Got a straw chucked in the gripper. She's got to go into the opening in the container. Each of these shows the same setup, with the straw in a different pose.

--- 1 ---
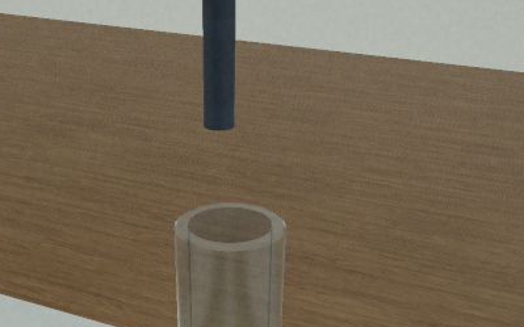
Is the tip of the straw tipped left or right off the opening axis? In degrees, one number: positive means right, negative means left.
0
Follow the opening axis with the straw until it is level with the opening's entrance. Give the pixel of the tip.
(219, 225)
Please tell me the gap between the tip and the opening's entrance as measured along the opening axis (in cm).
1.7 cm

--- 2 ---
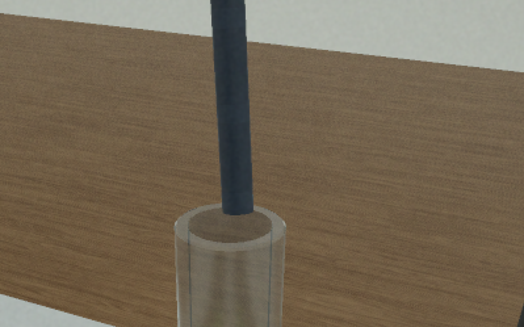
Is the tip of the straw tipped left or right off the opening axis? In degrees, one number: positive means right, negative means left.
3
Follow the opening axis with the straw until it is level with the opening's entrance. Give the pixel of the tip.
(237, 251)
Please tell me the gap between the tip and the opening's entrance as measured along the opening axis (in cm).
0.7 cm

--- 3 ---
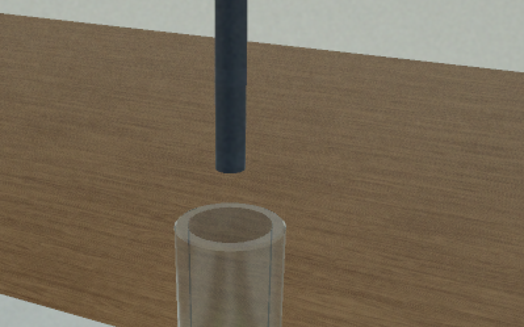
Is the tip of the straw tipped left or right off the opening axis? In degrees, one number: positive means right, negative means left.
0
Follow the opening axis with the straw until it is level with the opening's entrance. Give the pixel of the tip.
(230, 224)
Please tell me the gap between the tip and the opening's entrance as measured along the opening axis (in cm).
1.0 cm

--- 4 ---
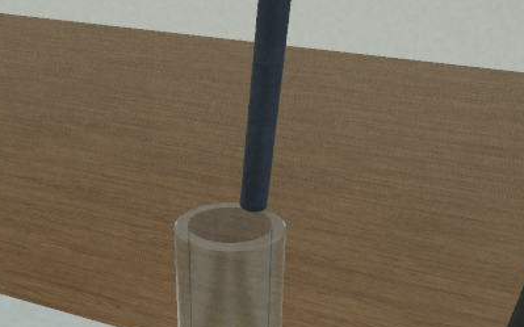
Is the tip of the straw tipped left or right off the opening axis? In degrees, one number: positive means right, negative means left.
-4
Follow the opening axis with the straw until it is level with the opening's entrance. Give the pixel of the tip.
(253, 207)
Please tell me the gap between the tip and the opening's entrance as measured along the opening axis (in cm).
0.1 cm

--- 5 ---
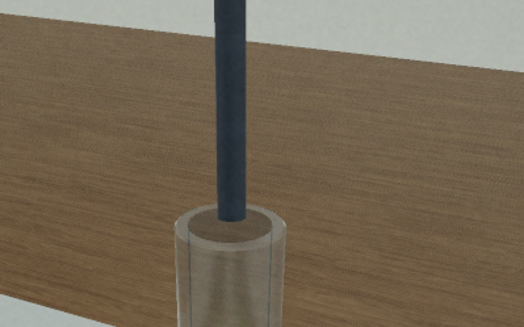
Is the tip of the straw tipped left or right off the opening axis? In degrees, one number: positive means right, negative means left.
1
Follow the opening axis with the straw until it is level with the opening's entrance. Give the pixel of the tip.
(231, 223)
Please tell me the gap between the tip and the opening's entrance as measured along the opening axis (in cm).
0.1 cm

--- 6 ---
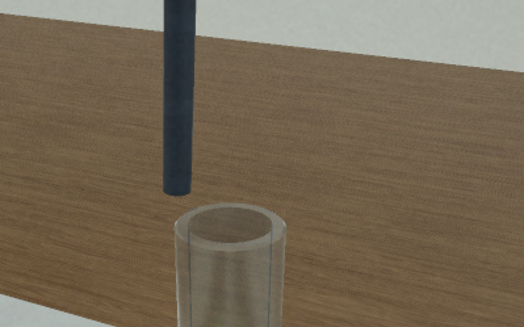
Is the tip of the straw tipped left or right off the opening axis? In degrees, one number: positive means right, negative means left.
-3
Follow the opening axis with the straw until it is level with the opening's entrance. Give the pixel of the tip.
(177, 215)
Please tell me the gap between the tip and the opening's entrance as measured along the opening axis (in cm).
0.5 cm

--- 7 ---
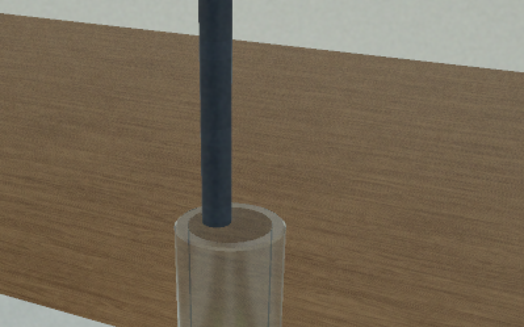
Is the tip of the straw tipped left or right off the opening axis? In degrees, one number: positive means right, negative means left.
0
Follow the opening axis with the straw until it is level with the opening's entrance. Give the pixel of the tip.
(216, 232)
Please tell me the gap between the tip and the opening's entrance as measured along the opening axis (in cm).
0.2 cm

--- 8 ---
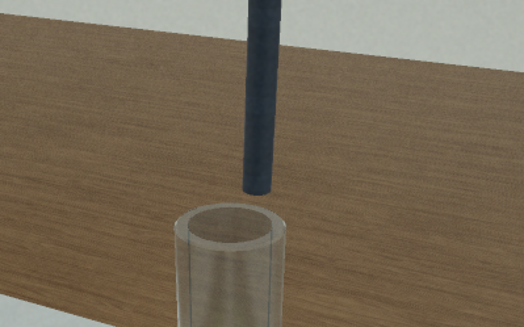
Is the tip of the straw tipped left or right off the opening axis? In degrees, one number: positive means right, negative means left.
-1
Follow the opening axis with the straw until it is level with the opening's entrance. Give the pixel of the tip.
(256, 221)
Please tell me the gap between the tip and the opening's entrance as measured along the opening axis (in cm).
0.6 cm
